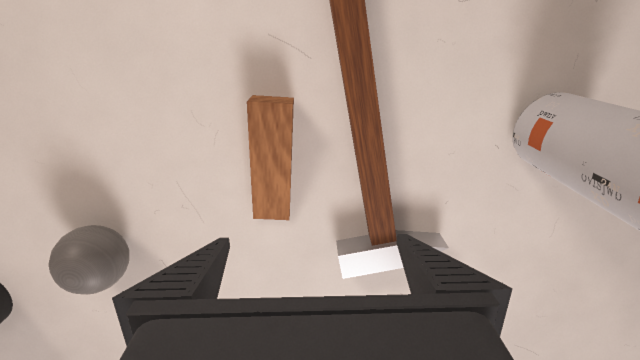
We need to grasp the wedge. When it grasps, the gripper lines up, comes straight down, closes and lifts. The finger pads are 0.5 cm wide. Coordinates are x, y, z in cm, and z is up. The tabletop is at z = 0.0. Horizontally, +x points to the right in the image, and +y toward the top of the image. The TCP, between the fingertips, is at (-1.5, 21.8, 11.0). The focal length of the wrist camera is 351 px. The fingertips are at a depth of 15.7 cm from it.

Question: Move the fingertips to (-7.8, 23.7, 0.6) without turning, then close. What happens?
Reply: A finger hits the wedge on the way in.

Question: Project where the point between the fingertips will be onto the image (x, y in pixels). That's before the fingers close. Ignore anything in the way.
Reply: (221, 135)
